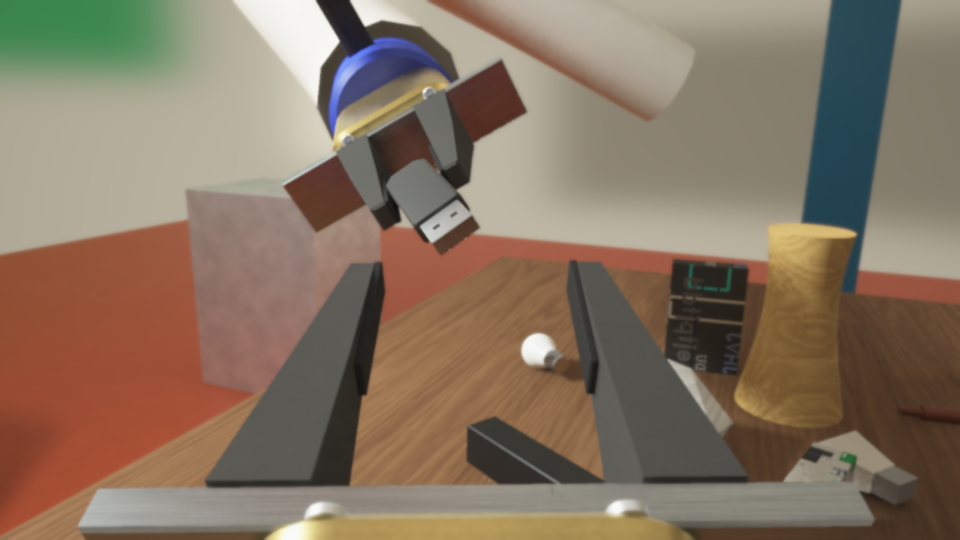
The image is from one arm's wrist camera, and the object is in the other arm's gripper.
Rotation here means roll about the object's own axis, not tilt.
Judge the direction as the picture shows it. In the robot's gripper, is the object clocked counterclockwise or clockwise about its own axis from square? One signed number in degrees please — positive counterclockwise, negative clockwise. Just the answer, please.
3
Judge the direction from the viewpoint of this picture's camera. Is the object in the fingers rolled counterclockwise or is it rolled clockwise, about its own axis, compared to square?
Counterclockwise
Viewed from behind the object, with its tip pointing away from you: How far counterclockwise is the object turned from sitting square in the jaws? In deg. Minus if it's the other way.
-3
